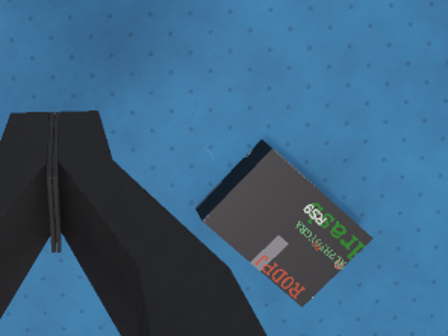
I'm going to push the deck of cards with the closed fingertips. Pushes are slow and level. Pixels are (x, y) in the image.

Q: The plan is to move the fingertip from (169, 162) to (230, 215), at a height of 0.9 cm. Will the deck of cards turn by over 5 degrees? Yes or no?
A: Yes
